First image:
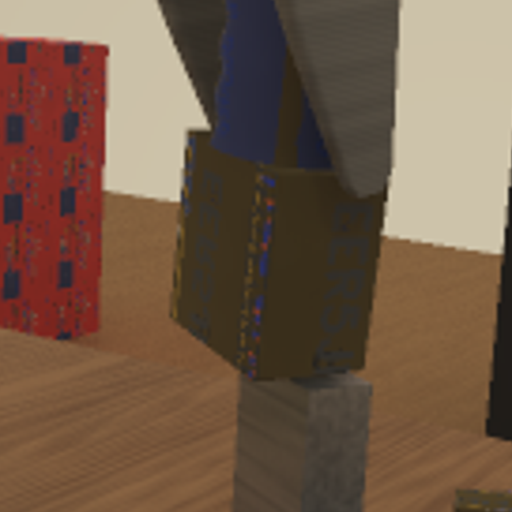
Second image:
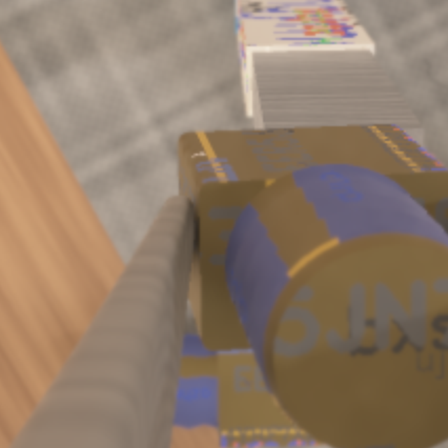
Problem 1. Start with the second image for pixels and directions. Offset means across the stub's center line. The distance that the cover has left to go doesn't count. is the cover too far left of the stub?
yes

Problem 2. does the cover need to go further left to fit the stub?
no

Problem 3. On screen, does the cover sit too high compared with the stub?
No

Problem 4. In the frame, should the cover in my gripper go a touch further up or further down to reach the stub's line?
up

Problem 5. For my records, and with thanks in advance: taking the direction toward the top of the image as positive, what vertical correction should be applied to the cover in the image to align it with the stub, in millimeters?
+2.4 mm

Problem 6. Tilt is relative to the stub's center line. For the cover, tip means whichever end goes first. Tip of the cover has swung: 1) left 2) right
1

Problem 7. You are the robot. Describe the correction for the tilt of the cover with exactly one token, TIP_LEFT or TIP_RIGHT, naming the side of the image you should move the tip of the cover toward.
TIP_RIGHT

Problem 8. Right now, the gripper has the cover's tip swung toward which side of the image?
Left
